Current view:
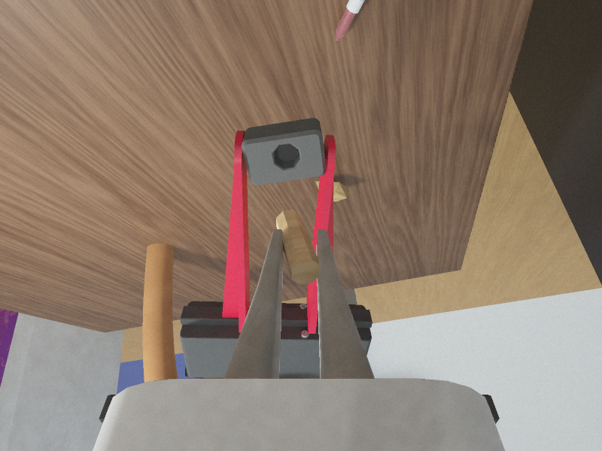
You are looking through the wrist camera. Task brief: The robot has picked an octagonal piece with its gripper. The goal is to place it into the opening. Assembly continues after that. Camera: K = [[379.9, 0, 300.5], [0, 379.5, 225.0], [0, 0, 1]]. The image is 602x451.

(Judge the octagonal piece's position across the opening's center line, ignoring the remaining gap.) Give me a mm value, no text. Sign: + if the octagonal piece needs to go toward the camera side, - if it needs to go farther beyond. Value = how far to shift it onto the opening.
15.2
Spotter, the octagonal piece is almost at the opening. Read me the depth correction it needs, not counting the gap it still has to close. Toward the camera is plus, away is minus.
+15.2 mm
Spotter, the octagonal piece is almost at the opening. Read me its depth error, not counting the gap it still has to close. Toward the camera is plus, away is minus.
-15.2 mm
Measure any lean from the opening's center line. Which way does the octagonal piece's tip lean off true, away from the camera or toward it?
Away
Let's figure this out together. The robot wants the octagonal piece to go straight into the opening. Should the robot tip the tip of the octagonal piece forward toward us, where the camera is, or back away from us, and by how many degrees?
Forward toward us, 2 degrees.
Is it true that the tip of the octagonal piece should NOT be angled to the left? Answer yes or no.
yes
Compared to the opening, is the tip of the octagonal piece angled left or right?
Left.
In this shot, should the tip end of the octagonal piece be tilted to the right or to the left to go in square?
It should be tilted to the right.
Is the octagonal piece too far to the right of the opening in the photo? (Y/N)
Y
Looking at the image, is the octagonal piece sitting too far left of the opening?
No
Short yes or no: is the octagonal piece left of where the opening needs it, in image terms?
No
